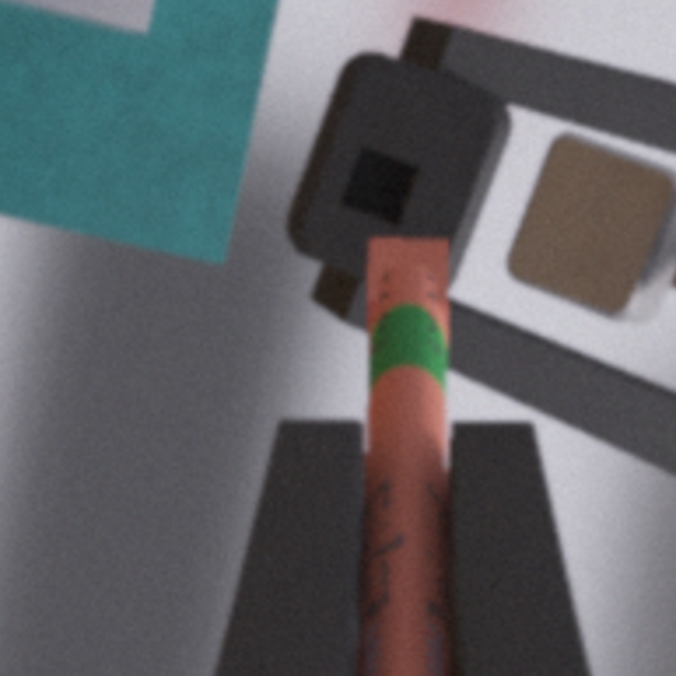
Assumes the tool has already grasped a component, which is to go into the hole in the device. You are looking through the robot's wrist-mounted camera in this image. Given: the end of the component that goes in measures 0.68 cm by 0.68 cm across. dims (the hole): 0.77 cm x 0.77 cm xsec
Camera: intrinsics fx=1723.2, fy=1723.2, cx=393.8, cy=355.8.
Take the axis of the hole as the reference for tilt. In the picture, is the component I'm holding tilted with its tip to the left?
No
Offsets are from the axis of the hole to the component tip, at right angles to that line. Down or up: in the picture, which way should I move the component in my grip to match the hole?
up
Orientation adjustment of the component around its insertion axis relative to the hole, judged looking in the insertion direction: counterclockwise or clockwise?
clockwise
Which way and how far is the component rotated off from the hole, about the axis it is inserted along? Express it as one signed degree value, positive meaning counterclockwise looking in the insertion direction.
+20.8°
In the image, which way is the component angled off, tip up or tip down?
Tip up
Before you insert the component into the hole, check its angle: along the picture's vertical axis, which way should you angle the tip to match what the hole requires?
Down
